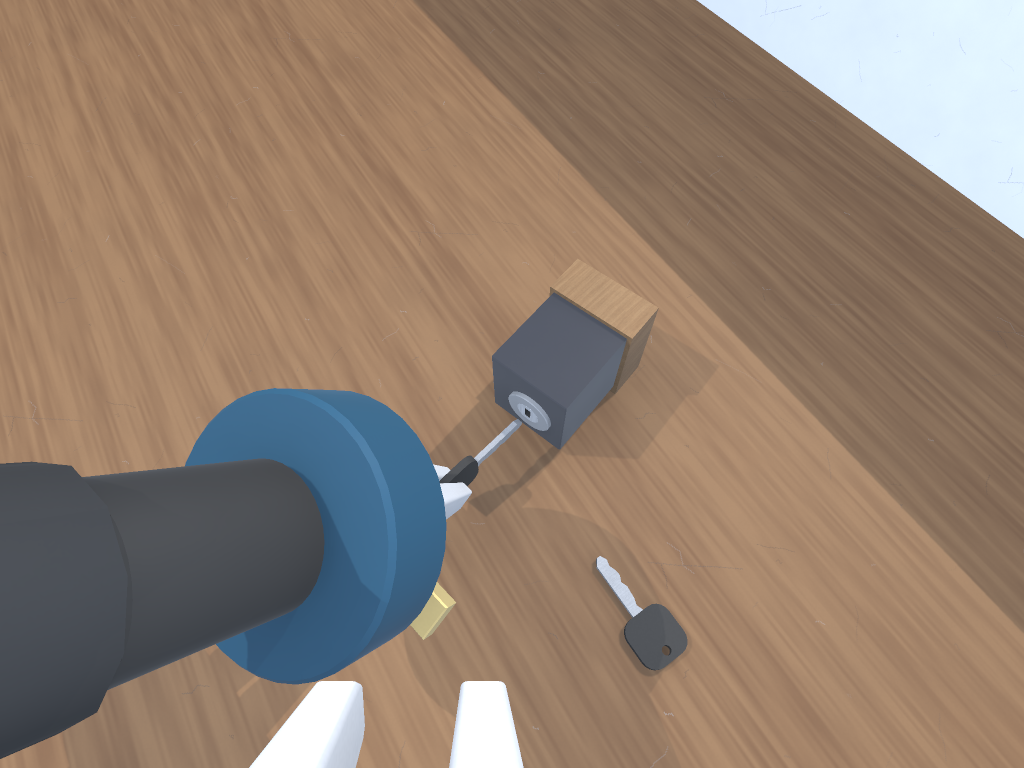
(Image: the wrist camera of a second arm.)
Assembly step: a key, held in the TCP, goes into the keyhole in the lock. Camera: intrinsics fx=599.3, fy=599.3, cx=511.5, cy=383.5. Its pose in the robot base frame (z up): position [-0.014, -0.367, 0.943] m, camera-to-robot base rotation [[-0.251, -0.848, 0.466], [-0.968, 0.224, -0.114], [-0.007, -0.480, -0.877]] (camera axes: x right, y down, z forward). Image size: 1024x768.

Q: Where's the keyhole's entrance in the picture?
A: (527, 413)
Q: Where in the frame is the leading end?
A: (519, 421)
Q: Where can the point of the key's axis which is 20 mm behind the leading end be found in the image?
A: (488, 450)
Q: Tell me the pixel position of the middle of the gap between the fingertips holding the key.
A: (453, 487)
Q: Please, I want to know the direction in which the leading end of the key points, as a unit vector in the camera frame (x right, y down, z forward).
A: [0.70, -0.63, 0.34]
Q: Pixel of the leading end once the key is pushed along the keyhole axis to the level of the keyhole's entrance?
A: (527, 412)
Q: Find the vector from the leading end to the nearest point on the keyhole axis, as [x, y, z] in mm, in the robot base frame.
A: [-0.1, -0.1, -0.2]
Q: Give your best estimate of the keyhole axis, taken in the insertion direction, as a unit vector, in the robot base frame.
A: [0.59, -0.81, 0.00]
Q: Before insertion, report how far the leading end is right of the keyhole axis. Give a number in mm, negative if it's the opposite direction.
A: 0
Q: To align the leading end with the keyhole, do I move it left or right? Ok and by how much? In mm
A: 0 mm
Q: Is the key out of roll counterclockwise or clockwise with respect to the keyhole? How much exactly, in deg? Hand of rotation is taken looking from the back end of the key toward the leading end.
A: Hard to tell from this view: probably between 18° clockwise and 16° counterclockwise. A closer look or another angle would help.
